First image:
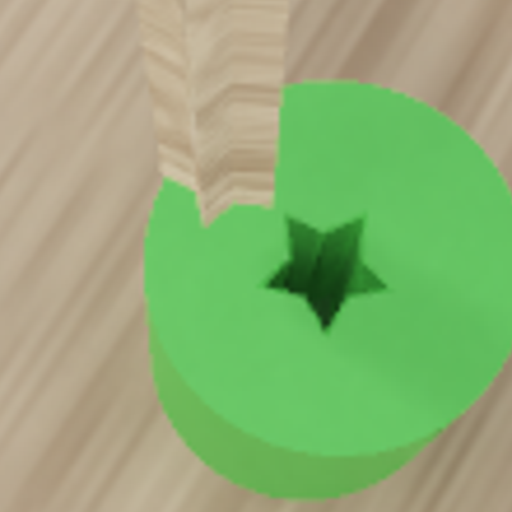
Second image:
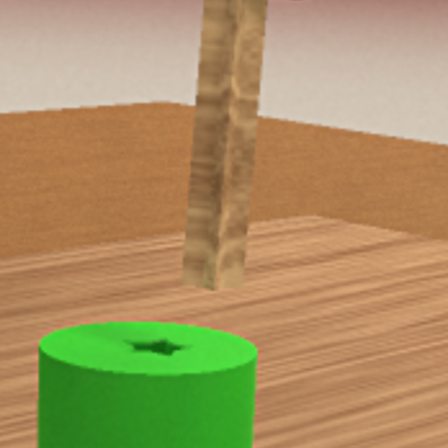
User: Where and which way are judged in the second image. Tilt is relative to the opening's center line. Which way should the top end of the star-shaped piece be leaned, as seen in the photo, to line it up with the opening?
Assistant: Left
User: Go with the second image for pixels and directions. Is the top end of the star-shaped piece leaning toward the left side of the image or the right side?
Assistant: Right side
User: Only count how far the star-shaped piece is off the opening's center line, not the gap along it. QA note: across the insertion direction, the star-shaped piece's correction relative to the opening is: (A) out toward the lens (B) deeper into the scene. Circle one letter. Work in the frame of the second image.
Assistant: B
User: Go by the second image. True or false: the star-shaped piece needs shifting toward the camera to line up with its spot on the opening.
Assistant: False
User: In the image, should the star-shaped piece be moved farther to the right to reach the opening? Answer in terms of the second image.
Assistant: No
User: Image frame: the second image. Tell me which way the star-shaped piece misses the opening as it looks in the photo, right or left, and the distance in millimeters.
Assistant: Right, 10 millimeters
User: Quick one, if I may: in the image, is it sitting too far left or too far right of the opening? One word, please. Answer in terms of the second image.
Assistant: right
